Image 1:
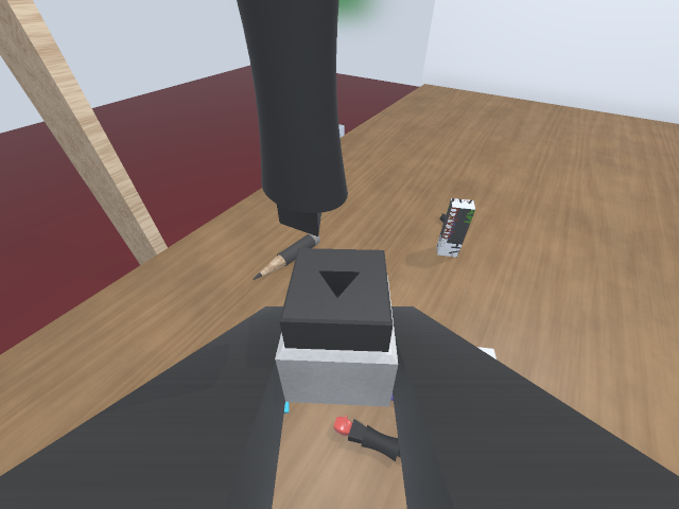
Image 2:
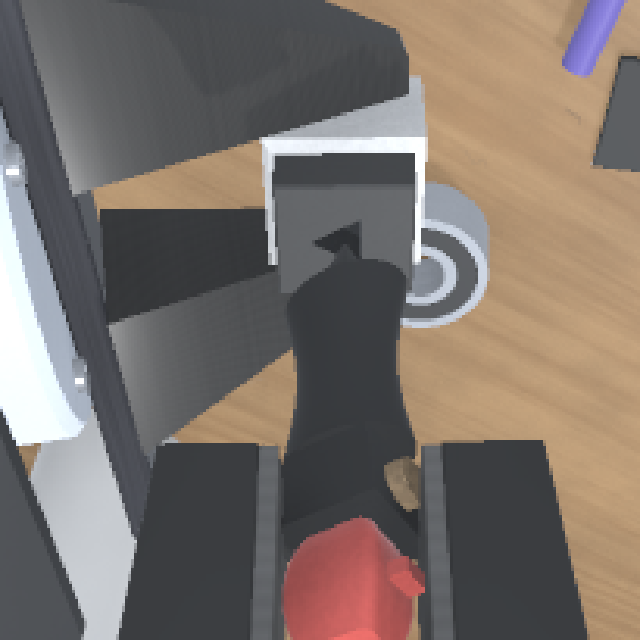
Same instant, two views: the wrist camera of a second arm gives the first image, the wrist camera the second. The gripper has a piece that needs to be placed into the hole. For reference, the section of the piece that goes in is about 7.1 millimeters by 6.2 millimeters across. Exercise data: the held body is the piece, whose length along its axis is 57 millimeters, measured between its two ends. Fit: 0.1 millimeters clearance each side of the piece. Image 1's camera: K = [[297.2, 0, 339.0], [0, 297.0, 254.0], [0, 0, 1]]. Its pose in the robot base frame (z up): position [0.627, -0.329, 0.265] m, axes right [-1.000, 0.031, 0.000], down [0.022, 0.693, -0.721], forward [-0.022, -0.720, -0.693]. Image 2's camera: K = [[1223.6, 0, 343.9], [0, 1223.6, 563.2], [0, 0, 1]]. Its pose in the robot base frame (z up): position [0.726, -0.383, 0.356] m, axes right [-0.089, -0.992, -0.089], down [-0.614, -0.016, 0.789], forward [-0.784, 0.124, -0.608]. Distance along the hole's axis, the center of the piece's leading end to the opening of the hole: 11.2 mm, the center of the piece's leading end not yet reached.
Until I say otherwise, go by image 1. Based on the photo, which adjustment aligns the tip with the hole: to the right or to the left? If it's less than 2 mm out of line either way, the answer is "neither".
Right

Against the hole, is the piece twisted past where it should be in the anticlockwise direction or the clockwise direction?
anticlockwise

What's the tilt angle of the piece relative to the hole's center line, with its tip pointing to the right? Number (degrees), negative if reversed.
0
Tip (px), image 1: (306, 223)
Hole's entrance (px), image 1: (338, 279)
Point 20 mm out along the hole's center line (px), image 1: (337, 168)
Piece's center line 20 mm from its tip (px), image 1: (292, 67)
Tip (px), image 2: (345, 268)
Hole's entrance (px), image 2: (344, 243)
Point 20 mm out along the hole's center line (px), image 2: (345, 346)
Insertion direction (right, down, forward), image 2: [0.00, -0.78, 0.62]
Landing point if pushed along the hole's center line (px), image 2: (345, 212)
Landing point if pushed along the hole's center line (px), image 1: (311, 278)
